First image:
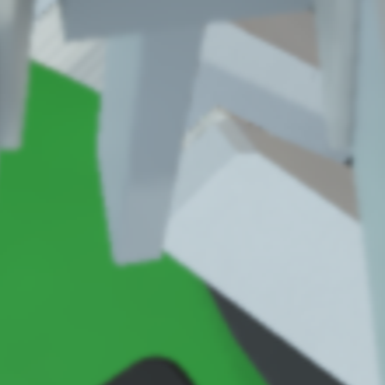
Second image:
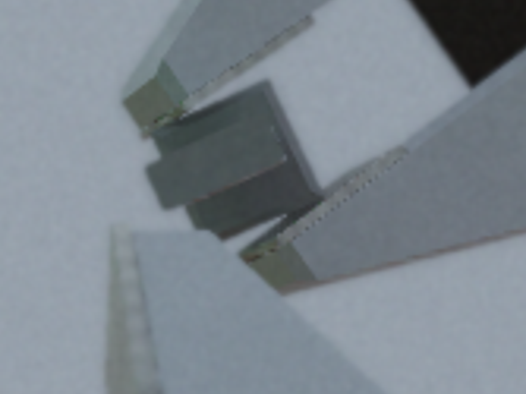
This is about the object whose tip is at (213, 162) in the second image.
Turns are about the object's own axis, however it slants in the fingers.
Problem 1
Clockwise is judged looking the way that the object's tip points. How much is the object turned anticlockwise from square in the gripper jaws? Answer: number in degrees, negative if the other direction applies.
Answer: +10
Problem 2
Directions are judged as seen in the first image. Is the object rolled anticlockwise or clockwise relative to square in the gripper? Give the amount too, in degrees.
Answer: Anticlockwise, 10°
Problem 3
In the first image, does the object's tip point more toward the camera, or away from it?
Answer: Away
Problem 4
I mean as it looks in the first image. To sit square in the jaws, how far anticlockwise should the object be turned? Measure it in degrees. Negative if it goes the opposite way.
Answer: -10
